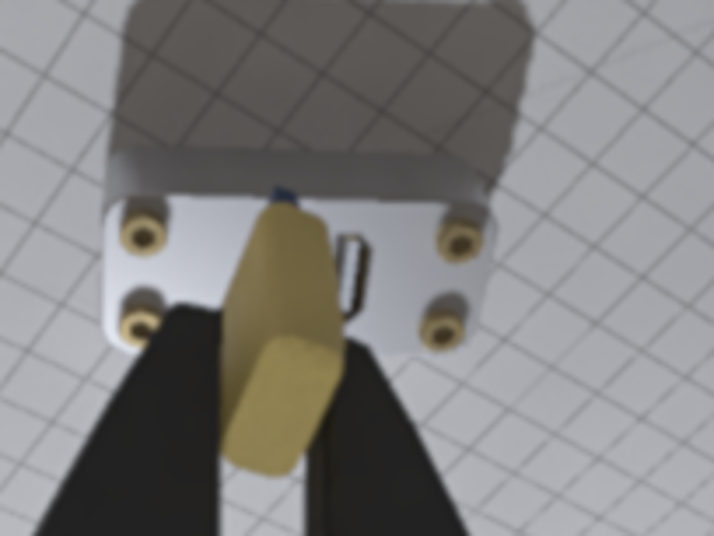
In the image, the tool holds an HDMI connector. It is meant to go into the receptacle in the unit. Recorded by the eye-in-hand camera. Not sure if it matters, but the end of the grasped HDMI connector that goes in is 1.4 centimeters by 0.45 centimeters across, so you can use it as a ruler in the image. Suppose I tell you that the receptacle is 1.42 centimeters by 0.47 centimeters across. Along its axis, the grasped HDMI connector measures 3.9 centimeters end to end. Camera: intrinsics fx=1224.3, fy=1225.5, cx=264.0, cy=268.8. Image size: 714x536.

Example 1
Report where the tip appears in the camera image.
[271, 240]
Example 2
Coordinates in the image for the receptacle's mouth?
[349, 280]
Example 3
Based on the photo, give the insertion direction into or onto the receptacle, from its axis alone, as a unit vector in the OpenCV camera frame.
[-0.08, -0.55, 0.83]
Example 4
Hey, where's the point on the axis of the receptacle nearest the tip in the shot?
[360, 323]
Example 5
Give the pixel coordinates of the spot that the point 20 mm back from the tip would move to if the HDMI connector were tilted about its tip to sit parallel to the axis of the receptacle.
[286, 338]
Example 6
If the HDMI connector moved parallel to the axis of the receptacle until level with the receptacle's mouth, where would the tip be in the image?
[264, 199]
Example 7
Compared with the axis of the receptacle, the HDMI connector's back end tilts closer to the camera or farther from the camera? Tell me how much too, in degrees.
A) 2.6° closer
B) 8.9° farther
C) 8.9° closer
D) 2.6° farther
C
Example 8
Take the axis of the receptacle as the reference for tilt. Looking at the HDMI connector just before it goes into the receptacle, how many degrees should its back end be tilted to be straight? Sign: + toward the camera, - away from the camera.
-8.9°
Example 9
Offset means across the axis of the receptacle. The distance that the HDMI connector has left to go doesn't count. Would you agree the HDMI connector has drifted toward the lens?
Yes
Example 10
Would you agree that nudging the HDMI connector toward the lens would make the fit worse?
Yes
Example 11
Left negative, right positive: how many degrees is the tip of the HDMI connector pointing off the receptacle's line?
1.8°
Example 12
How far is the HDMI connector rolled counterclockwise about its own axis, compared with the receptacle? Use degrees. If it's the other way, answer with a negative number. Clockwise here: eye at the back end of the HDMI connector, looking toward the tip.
-16.9
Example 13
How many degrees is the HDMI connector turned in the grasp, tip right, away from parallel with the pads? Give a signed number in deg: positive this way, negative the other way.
10.9
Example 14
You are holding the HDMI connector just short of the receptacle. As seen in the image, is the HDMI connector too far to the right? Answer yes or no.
No
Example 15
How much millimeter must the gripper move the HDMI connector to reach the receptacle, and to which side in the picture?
8.8 mm to the right
